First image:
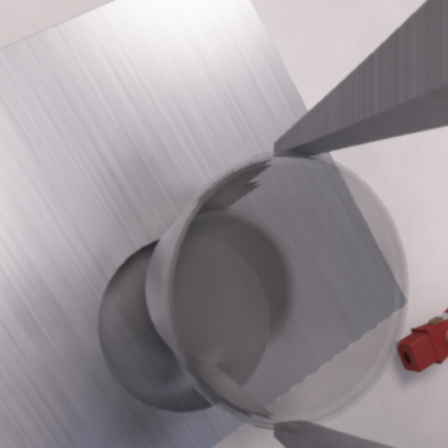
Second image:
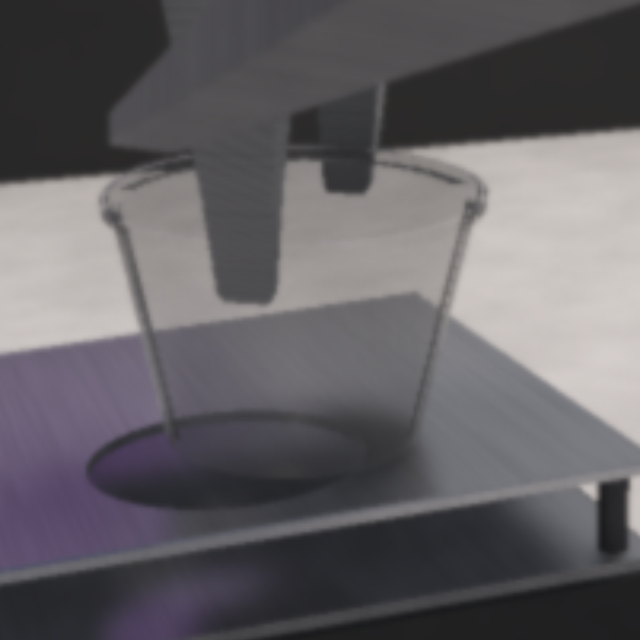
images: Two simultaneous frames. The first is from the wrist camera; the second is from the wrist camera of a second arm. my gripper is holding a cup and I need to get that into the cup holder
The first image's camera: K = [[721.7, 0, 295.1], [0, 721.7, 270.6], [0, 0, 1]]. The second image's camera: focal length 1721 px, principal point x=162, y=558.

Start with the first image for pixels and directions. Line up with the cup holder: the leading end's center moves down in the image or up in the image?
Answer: down
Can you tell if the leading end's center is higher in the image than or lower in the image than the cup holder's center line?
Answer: higher
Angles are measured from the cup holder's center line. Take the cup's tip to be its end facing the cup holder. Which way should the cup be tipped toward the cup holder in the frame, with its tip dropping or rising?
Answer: dropping
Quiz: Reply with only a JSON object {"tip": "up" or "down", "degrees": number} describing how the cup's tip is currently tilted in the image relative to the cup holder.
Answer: {"tip": "up", "degrees": 2}
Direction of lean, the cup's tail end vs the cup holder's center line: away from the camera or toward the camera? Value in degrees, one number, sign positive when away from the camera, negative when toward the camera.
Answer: 4
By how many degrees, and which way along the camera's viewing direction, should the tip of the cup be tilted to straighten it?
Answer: 4° away from the camera
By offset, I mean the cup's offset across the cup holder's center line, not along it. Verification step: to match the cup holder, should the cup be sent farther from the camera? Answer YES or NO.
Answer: NO
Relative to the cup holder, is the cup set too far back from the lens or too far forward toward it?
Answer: Too far back from the lens, 9 mm.
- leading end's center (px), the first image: x=223, y=286
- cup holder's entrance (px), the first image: x=188, y=323
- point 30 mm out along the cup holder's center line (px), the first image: x=227, y=327
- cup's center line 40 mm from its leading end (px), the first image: x=297, y=290
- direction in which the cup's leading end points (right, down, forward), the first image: [-0.49, 0.00, 0.87]
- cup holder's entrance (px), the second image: x=225, y=456
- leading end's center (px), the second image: x=292, y=427
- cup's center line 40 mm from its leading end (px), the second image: x=292, y=192
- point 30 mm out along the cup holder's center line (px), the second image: x=209, y=279
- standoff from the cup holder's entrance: 2 mm
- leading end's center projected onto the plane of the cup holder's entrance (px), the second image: x=293, y=438
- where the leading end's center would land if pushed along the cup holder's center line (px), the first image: x=220, y=286
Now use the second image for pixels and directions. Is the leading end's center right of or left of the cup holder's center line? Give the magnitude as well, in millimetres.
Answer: right, 11 mm
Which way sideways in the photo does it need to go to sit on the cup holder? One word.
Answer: left
